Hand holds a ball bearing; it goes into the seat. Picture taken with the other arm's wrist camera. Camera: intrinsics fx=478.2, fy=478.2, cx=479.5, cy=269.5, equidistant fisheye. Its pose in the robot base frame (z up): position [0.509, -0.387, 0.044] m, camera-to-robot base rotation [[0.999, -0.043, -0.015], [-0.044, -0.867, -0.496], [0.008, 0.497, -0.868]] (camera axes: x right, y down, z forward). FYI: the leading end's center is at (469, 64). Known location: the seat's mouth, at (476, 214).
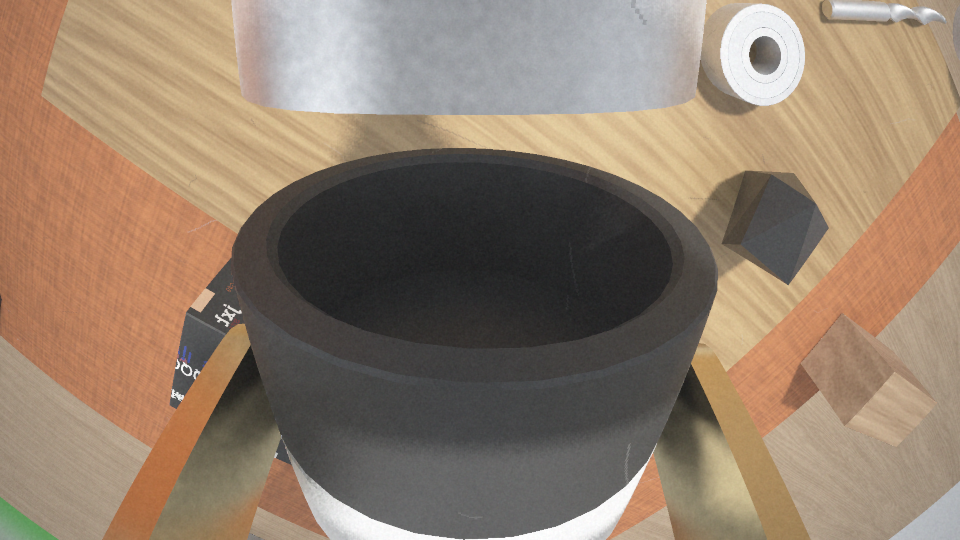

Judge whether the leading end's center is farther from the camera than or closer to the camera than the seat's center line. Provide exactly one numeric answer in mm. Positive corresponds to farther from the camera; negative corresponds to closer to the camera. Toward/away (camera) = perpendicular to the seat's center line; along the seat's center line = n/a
-0.5

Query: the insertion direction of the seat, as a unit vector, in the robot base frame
[-0.09, -1.00, -0.02]

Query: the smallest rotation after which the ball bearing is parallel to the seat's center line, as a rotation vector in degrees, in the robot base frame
[-2, 0, -2]

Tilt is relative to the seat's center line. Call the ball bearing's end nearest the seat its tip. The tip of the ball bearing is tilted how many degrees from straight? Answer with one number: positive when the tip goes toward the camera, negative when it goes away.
-2°

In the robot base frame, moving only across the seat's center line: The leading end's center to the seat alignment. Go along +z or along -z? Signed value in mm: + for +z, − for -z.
-0.5

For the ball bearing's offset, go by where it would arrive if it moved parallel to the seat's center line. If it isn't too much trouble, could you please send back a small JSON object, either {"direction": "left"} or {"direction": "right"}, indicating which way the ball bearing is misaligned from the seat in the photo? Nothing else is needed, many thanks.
{"direction": "left"}
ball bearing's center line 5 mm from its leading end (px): (469, 16)
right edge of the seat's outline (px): (662, 223)
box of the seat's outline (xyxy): [276, 155, 674, 338]
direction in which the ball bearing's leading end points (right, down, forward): [-0.01, 0.85, 0.53]
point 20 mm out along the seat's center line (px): (485, 35)
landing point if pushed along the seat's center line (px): (463, 215)
